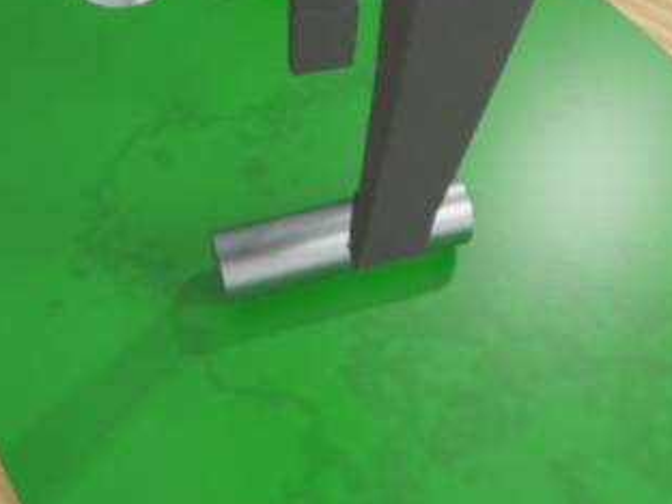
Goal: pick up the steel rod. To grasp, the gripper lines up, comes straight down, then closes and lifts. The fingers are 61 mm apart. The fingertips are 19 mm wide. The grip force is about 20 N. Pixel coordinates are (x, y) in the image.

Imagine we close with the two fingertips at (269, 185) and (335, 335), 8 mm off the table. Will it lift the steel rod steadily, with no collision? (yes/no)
yes
